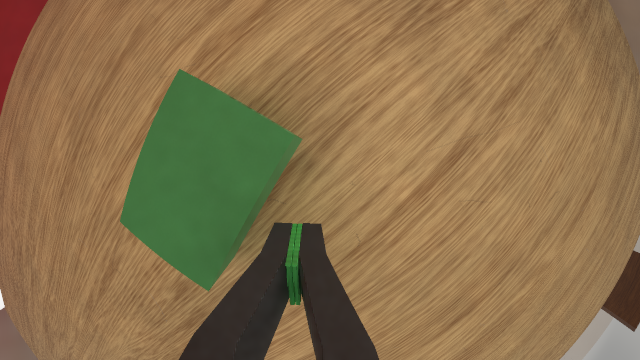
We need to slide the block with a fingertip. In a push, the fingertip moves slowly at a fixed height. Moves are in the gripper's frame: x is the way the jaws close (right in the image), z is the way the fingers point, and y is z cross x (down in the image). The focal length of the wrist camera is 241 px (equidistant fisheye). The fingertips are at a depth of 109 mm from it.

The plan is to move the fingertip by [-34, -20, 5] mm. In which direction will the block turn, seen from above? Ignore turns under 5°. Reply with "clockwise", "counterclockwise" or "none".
none

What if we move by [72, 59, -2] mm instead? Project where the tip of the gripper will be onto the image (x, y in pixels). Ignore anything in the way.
[415, 312]

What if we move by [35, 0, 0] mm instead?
[372, 243]

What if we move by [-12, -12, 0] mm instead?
[270, 222]

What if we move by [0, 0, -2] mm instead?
[298, 246]
